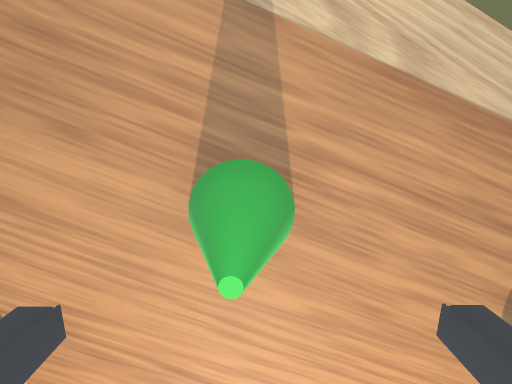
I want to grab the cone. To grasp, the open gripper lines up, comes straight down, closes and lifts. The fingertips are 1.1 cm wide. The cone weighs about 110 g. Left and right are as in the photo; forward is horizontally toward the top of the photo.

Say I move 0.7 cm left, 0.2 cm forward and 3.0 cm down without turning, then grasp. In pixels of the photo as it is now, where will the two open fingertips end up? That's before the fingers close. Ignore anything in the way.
[99, 262] and [368, 262]

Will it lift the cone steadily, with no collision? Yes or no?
Yes

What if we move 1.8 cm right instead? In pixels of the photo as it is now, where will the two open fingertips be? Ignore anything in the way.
[129, 320] and [502, 318]

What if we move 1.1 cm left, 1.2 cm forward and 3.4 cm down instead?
[91, 234] and [358, 234]
